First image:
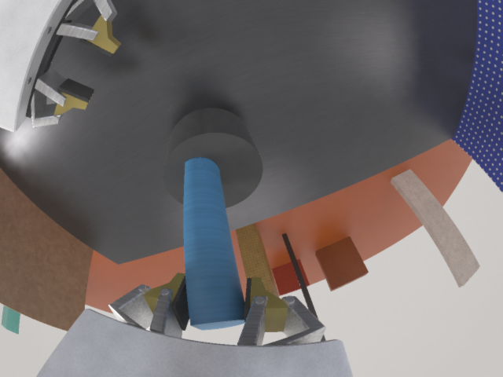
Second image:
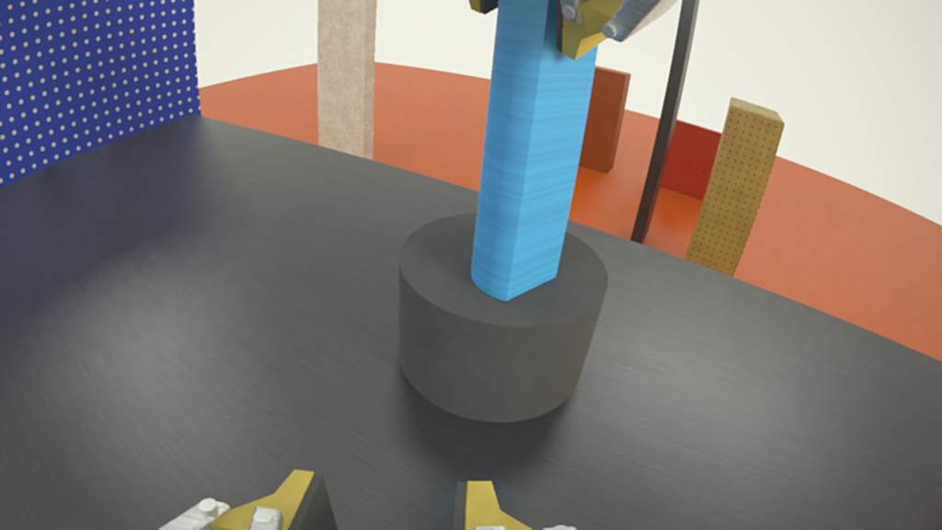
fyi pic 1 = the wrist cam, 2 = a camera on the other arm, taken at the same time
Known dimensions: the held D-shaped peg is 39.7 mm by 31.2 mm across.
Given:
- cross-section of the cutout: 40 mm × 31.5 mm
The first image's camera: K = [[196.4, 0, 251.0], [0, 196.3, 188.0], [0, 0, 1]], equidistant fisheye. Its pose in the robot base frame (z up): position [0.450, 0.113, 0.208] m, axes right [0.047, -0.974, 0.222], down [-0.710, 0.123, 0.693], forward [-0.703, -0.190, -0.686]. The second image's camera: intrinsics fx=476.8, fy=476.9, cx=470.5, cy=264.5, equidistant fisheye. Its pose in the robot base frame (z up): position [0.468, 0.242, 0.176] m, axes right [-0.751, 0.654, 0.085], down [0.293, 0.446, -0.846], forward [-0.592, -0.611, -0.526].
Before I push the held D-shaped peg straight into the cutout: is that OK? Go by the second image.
Yes. It's lined up and straight, so slide it straight in.
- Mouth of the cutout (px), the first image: (199, 173)
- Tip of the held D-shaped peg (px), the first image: (199, 174)
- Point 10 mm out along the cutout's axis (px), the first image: (199, 180)
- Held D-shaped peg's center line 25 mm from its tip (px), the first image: (200, 192)
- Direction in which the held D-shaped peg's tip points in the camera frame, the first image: [-0.22, -0.69, 0.69]
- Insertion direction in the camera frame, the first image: [-0.22, -0.69, 0.69]
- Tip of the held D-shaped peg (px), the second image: (514, 276)
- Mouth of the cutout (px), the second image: (514, 277)
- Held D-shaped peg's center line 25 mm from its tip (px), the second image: (521, 227)
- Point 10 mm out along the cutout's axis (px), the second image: (517, 258)
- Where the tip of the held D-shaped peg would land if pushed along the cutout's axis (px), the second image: (514, 276)
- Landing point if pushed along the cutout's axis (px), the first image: (199, 173)
